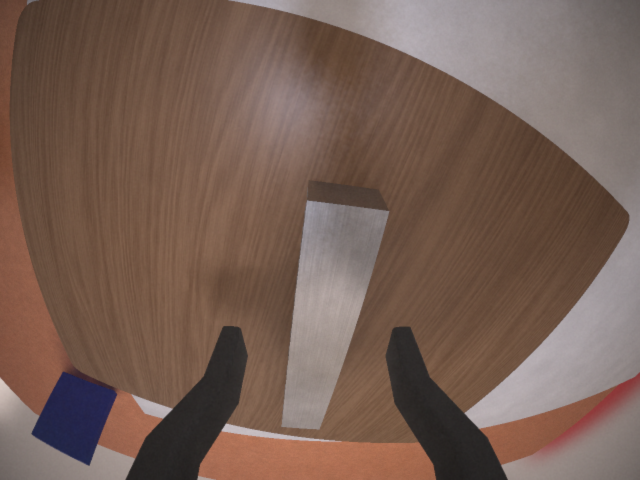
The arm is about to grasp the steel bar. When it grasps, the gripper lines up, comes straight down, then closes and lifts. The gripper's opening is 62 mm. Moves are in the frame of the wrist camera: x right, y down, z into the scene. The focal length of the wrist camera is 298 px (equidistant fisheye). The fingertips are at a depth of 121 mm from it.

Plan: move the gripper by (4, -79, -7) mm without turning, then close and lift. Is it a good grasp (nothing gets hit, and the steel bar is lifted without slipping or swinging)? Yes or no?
No

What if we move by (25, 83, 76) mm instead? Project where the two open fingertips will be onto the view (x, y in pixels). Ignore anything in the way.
(309, 411) and (391, 408)

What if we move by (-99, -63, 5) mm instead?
(79, 205) and (170, 199)

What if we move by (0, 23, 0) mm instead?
(248, 389) and (385, 390)

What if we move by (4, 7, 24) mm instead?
(264, 340) and (385, 340)

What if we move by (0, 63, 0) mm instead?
(255, 453) and (378, 453)

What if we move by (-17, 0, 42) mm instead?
(234, 317) and (342, 319)

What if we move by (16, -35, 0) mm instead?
(279, 262) and (427, 262)
